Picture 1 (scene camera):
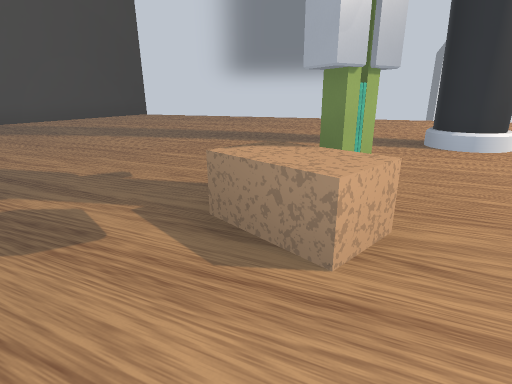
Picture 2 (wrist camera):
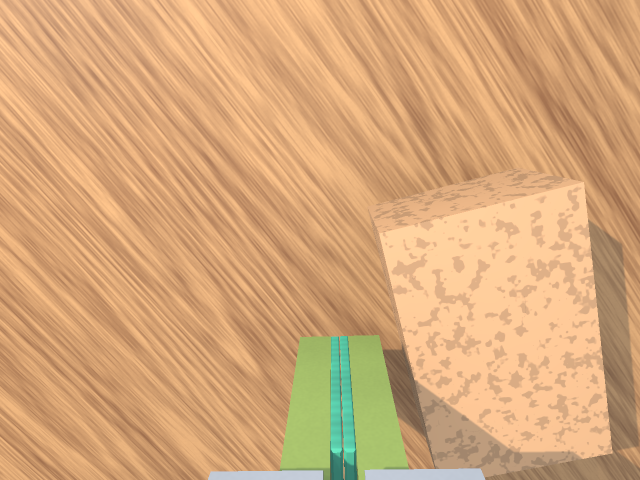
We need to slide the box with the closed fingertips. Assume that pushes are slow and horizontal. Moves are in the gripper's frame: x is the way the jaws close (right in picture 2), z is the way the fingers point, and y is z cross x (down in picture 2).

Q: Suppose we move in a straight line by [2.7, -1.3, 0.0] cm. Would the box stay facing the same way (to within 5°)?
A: No

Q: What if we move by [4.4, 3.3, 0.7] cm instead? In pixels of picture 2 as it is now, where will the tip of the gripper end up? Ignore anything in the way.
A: [476, 435]

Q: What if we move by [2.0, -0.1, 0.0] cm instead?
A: [408, 357]
